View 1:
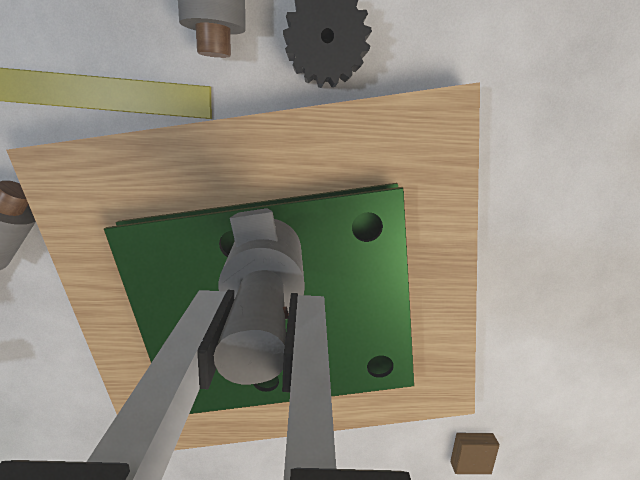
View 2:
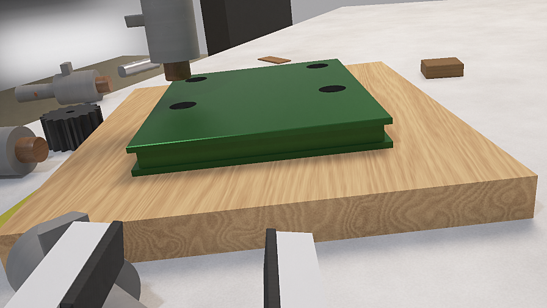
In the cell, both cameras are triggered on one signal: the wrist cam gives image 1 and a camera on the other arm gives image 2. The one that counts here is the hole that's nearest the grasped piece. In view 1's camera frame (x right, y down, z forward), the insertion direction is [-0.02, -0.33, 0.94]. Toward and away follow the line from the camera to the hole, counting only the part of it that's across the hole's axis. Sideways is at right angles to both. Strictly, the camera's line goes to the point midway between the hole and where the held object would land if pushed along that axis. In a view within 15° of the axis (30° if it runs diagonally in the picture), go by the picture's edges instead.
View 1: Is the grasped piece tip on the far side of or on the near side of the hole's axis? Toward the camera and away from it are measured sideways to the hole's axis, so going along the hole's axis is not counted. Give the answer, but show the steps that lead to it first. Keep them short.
View 1: tip at [269, 241], hole at [234, 245]
View 2: tip at [178, 79], hole at [182, 105]
Let g be the gap along the axis, d the offset away from view 1's camera, and s the offset to the right in view 1
s ≈ 14.5 mm
In view 1 it looks -9.8 mm out along the axis: 0.4 g + 0.91 d - 0.09 s = -9.8
In view 2 it looks 16.3 mm out along the axis: 0.97 g - 0.18 d + 0.17 s = 16.3
Solving: g = 11.6 mm, d = -14.4 mm
=> Near side
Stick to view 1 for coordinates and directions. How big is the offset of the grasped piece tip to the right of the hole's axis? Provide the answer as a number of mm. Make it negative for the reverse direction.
14.5
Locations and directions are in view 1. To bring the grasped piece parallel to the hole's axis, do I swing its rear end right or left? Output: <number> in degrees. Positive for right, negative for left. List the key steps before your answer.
Tip at [269, 241]
50 mm back along its center line: [261, 289]
If it were straight, that would be at [252, 289]
The difference has a component of 8.2 px right
At about 2.91 px/mm, that's 8.2 / 2.91 = 2.8 mm
Its rear end leans asin(2.8 / 50) = 3° that way, so its tip points left
=> -3
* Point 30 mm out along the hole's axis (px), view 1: [220, 268]
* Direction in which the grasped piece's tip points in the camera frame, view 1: [-0.08, -0.33, 0.94]
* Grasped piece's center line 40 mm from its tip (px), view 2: [168, 10]
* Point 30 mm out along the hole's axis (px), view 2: [173, 53]
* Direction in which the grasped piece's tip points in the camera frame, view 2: [0.09, 0.95, 0.31]
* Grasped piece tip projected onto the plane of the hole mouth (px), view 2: [182, 97]
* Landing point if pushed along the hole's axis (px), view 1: [271, 233]
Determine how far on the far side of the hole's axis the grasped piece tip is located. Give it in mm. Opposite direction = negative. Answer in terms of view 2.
20.3
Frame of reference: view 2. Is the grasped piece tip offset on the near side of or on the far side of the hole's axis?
Far side
